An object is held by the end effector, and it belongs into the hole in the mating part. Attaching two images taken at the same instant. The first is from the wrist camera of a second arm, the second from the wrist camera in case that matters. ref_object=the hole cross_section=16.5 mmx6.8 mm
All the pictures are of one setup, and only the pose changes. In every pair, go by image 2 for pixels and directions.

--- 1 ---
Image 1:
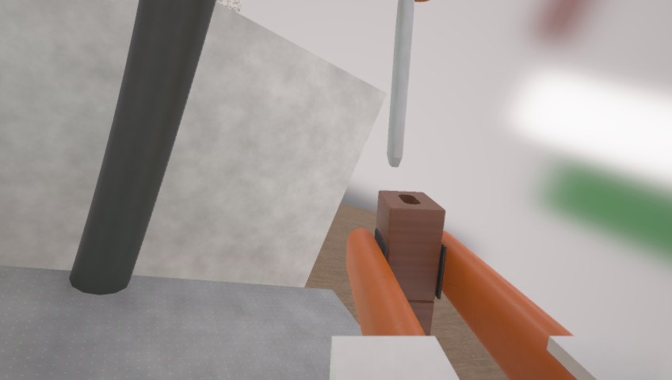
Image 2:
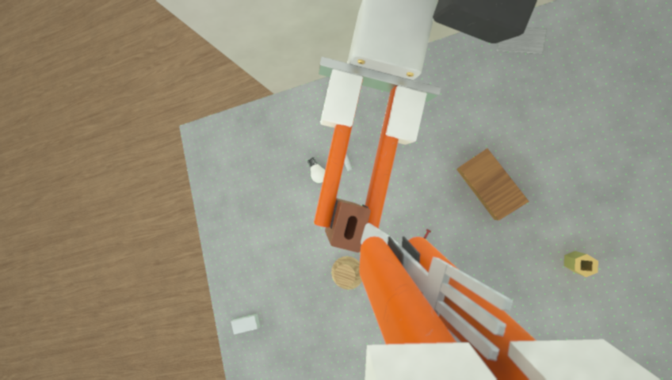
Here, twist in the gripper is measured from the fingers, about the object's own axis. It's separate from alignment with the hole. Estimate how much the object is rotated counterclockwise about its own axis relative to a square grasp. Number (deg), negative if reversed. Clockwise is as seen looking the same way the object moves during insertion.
-14
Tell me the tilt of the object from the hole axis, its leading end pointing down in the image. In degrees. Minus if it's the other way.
0
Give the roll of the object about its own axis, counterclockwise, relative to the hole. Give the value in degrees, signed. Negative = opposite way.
-1
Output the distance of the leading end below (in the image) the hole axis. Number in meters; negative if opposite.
0.0018
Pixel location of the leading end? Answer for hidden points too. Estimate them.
(365, 233)

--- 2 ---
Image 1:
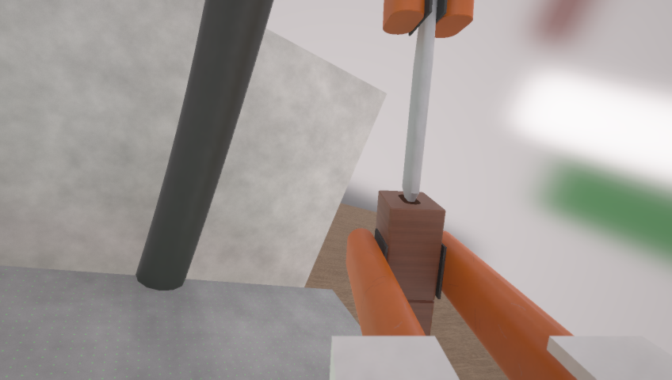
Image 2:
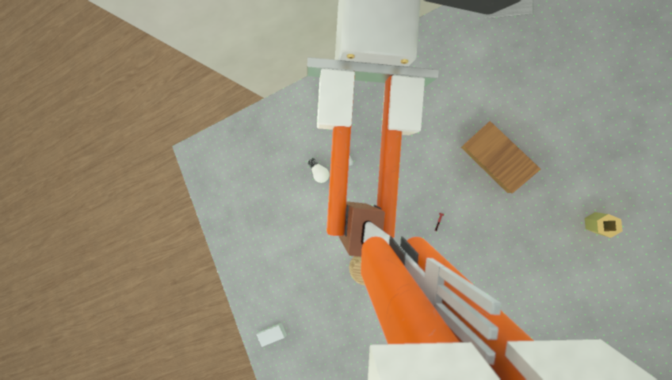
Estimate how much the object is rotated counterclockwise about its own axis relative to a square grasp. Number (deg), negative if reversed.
-5
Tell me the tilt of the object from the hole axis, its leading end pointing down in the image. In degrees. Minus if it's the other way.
0
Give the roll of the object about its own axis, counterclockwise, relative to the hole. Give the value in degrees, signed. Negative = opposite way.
0
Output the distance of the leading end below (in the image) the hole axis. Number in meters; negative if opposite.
-0.0007
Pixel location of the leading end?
(367, 232)
